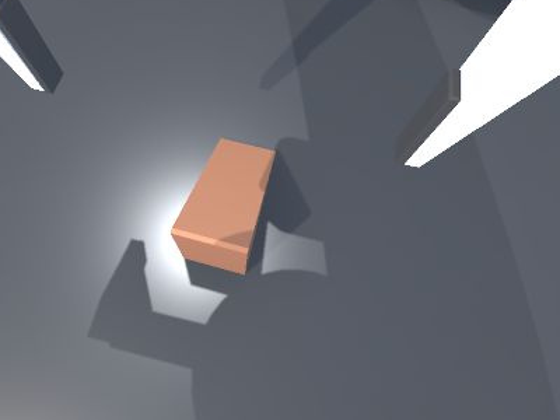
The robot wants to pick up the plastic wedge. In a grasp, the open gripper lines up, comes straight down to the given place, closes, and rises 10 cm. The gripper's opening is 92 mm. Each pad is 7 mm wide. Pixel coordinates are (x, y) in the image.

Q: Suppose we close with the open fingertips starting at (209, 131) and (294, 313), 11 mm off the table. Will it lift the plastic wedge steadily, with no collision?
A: No
